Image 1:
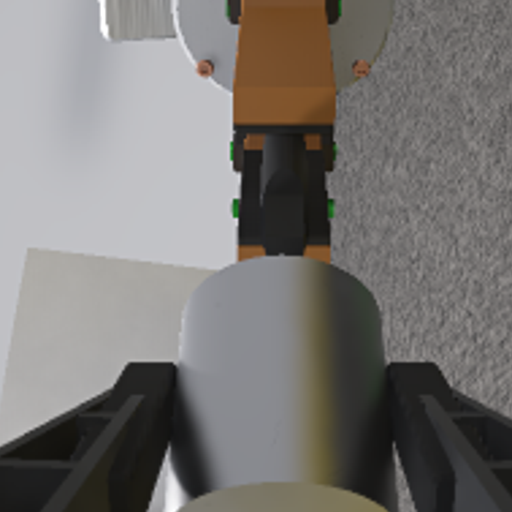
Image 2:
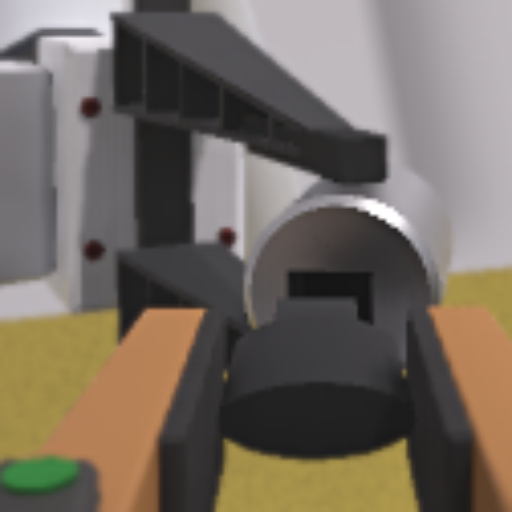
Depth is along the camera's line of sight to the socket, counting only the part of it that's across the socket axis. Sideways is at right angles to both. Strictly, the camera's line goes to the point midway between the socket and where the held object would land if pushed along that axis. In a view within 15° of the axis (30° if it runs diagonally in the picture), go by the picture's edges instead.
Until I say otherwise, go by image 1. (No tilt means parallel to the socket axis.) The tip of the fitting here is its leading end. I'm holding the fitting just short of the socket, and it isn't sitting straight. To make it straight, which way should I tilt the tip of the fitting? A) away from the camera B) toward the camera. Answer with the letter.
A
